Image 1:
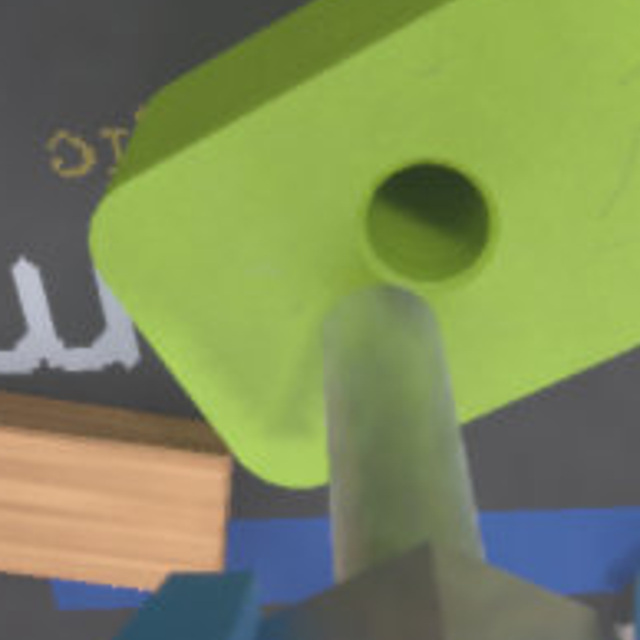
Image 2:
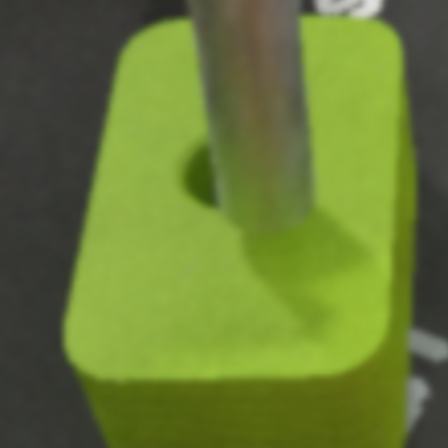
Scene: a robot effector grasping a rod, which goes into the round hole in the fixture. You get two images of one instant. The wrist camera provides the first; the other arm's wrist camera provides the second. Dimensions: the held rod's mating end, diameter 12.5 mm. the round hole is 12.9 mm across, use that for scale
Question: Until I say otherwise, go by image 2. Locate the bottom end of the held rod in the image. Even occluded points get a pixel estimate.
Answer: (269, 205)

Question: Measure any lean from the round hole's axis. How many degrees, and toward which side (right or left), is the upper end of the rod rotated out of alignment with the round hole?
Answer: 4° to the right

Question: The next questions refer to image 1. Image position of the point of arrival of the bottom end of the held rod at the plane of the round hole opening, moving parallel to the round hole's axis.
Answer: (381, 317)

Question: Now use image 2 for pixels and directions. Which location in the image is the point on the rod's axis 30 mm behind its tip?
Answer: (247, 31)

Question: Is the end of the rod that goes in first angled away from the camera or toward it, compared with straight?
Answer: toward

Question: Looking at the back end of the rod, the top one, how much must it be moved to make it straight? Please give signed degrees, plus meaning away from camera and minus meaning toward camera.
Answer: -4°

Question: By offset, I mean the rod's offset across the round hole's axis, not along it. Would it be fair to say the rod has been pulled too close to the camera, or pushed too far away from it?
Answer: pulled

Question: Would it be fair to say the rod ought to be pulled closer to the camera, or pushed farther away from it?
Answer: pushed

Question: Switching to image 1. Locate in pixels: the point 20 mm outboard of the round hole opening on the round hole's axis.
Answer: (425, 324)

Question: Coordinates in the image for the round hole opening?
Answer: (427, 228)

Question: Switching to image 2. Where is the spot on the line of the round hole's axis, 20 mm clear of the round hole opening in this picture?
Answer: (204, 66)

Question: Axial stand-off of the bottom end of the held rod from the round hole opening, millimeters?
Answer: 3.1 mm

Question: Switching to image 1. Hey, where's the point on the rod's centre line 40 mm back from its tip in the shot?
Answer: (410, 571)

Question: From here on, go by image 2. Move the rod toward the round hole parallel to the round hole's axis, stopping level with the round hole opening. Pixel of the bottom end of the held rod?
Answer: (272, 220)

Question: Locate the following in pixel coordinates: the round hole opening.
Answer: (230, 167)

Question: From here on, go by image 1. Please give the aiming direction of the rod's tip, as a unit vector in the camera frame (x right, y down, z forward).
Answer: [-0.10, -0.67, 0.74]

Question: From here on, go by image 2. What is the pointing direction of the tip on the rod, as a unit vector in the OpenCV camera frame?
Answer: [-0.01, 0.73, 0.68]

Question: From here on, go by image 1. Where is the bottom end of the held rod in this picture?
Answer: (380, 331)

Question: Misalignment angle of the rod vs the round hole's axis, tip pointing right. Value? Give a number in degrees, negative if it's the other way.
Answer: -6

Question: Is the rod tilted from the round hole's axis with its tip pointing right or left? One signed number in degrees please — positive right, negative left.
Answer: -6
